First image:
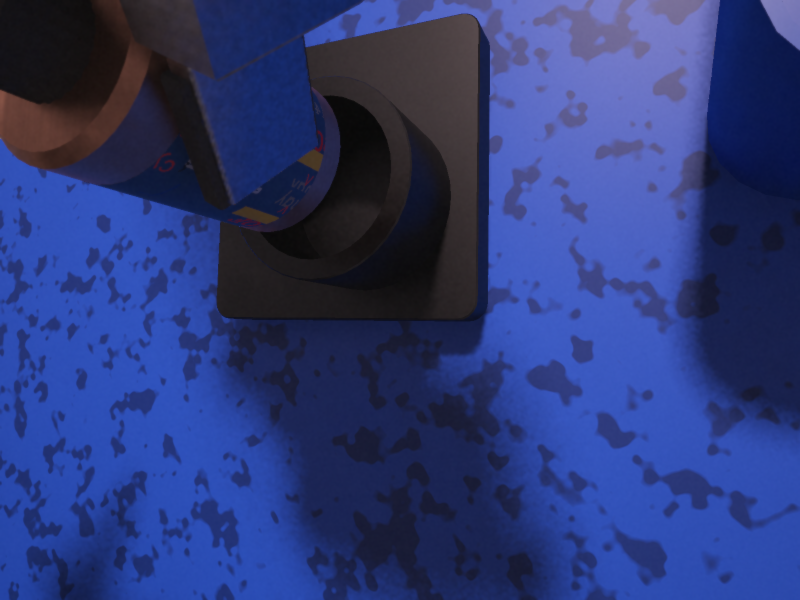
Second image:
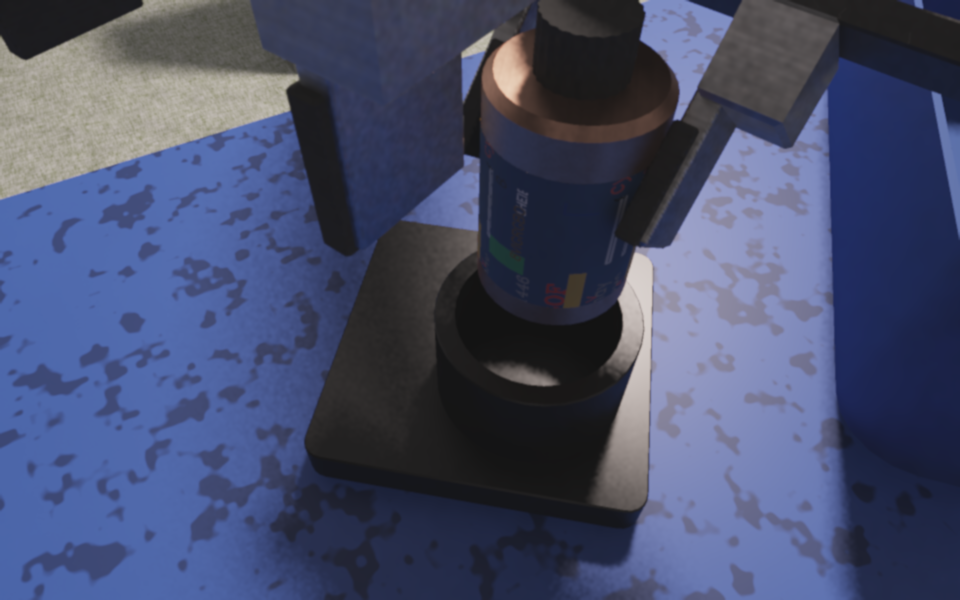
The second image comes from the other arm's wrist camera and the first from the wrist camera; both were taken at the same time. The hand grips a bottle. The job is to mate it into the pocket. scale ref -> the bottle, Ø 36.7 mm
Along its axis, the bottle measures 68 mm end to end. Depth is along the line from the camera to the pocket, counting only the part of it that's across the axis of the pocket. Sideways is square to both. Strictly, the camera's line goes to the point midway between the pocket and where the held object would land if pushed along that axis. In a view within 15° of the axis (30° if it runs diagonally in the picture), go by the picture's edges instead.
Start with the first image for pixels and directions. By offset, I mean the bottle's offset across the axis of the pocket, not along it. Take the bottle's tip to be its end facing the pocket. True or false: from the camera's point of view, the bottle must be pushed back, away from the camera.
True
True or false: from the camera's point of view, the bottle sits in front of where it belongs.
True
